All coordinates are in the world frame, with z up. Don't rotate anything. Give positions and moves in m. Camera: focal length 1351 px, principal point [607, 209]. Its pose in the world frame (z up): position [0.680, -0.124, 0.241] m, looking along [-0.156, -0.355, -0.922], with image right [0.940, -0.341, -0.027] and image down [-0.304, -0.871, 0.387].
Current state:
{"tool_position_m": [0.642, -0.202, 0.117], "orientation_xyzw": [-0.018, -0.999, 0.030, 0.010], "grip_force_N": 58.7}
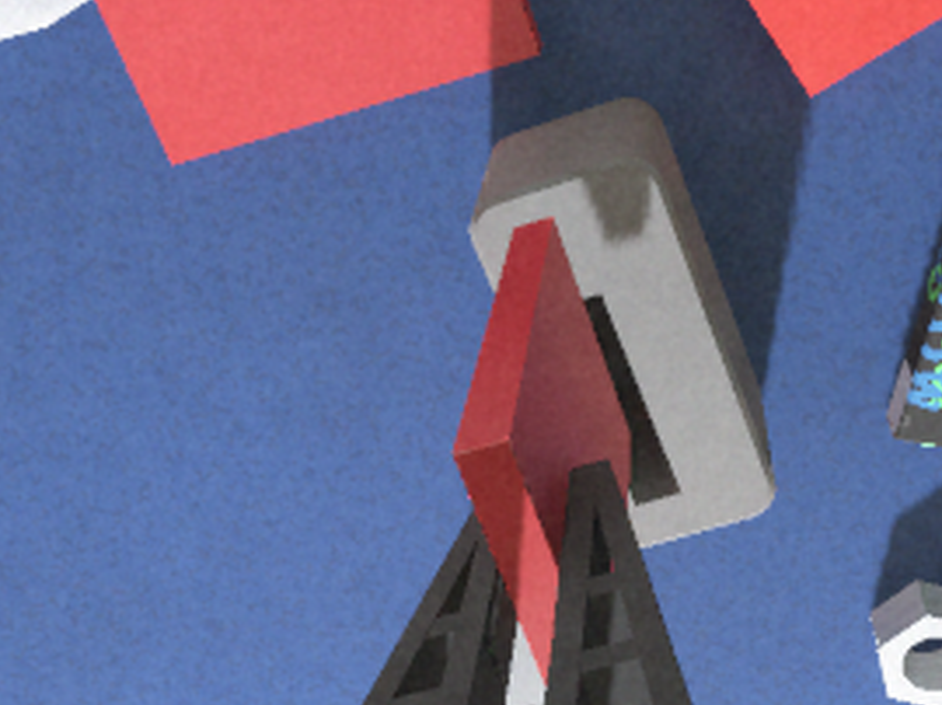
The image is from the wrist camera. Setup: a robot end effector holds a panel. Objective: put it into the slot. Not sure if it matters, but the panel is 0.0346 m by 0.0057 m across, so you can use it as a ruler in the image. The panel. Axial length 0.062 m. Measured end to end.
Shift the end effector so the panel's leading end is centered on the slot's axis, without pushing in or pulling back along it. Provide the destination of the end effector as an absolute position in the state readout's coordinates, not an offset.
[0.642, -0.220, 0.117]
